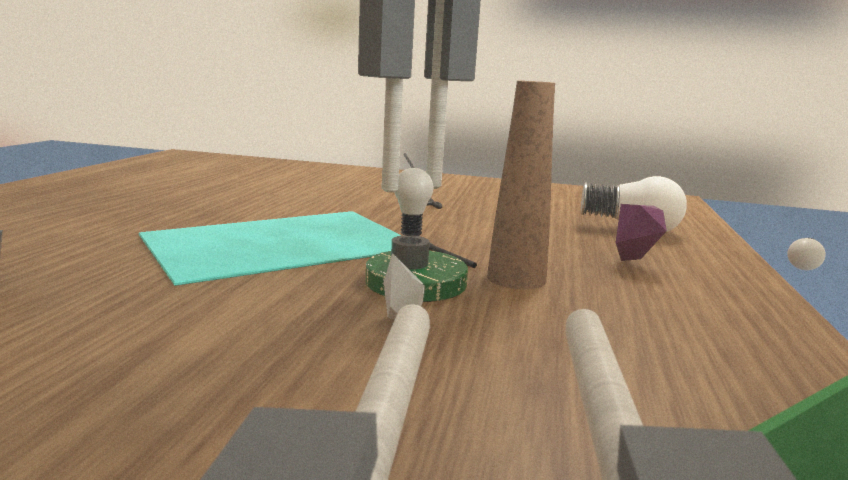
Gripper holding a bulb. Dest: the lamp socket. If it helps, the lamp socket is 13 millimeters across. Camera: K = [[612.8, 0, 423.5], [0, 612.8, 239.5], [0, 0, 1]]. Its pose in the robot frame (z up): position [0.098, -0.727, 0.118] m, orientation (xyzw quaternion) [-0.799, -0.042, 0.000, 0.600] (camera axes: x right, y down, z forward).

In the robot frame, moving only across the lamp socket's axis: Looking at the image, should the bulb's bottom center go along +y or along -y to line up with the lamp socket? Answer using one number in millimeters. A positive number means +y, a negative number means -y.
-0.2

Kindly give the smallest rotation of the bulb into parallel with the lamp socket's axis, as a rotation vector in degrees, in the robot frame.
[0, 0, 0]

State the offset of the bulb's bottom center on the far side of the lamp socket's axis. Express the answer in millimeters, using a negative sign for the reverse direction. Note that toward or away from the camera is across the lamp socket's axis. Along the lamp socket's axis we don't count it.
0.1

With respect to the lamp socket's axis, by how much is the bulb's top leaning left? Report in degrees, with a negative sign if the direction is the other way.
0

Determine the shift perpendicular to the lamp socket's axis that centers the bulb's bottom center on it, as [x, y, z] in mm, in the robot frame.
[-0.2, -0.2, 0.0]

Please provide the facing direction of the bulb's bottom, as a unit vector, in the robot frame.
[-0.01, -0.01, -1.00]

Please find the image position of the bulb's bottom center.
(411, 233)

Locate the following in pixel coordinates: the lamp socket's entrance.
(410, 240)

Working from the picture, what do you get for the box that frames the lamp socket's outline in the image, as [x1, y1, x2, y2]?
[398, 237, 422, 243]

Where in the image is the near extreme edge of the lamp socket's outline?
(410, 243)

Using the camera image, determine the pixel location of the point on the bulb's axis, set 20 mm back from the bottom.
(413, 197)

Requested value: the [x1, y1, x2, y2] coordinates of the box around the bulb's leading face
[400, 230, 421, 236]

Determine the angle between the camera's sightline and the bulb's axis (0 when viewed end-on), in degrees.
75

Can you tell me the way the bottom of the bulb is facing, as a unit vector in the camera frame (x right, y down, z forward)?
[-0.06, 0.96, 0.27]

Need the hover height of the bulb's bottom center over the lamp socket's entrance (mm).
3.9

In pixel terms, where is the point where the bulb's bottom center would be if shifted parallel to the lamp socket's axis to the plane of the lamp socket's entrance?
(410, 240)
